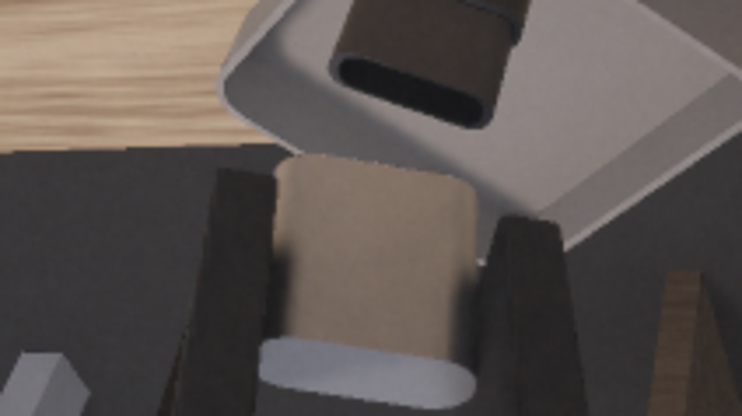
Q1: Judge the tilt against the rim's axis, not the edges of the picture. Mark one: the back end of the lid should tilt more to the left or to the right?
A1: left

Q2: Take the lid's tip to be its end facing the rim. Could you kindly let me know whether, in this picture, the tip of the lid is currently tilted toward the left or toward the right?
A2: The tip is tilted toward the left.

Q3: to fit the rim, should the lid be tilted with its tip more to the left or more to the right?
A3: right

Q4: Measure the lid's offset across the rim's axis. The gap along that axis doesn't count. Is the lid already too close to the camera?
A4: No
